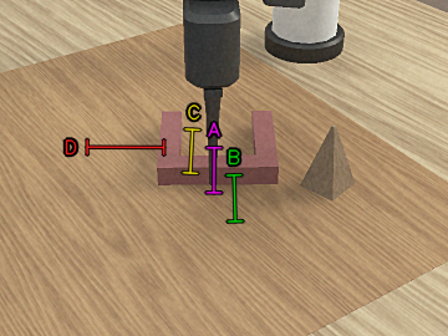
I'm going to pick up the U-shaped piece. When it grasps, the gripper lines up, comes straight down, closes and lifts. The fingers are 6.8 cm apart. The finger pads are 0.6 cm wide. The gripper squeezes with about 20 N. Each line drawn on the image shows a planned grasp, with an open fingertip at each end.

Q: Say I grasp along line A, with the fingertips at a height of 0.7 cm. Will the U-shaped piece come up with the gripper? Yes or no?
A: Yes
